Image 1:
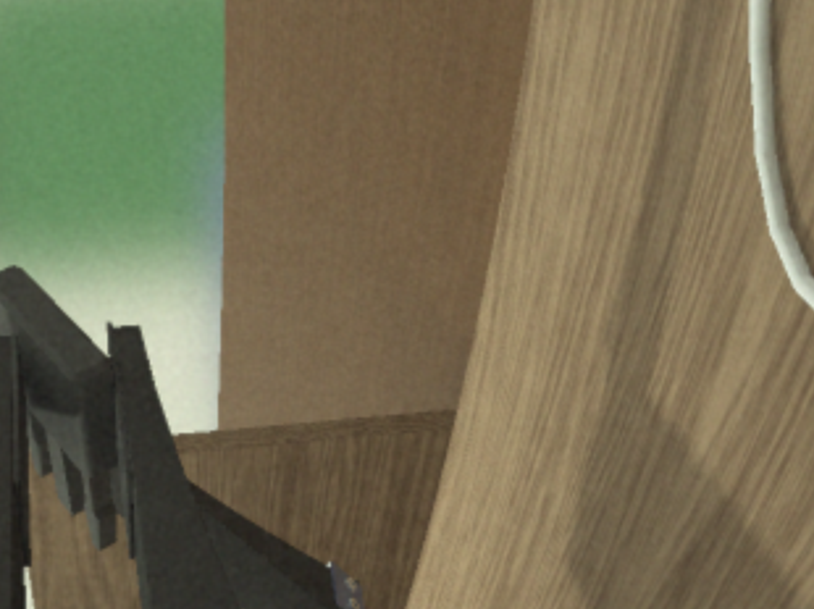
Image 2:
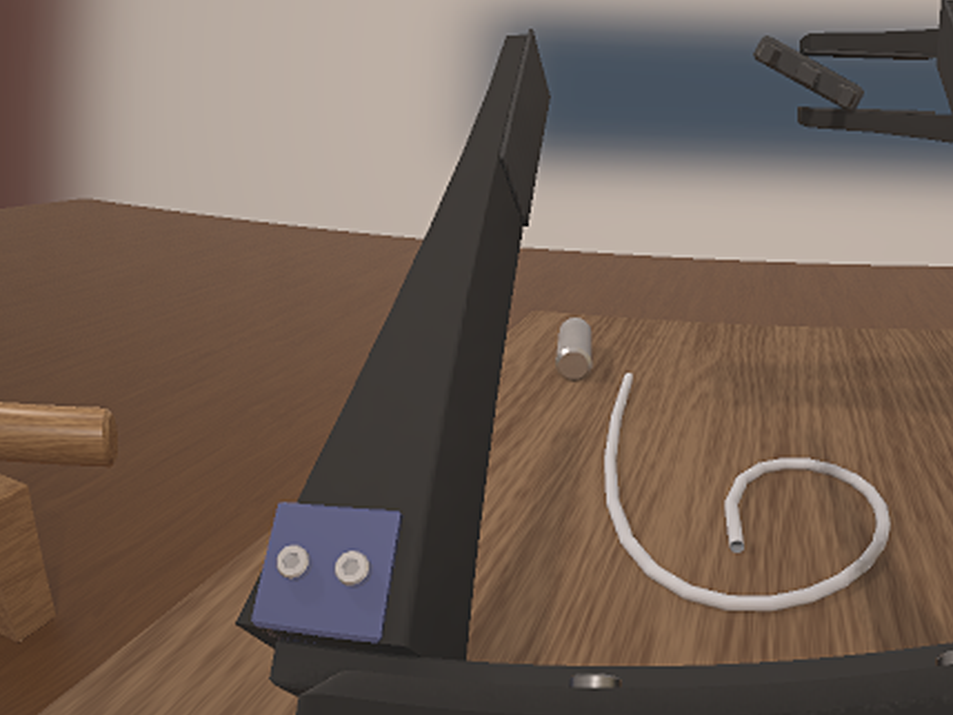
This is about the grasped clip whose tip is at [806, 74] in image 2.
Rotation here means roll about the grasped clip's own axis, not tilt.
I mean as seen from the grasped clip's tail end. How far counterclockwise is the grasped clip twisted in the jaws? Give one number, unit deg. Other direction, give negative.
27.4
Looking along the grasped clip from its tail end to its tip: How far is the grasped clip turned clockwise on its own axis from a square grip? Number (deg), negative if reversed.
-27.4
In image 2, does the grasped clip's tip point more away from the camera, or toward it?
toward
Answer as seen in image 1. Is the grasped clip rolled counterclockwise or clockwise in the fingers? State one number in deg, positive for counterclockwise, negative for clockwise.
27.4
